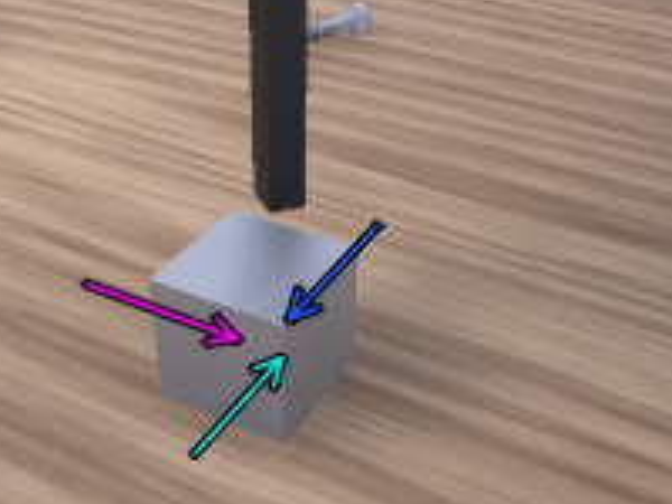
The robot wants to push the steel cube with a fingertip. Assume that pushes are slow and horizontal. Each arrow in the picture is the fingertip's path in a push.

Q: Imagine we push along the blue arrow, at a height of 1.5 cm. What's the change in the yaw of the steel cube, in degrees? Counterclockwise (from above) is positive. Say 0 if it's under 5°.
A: -29
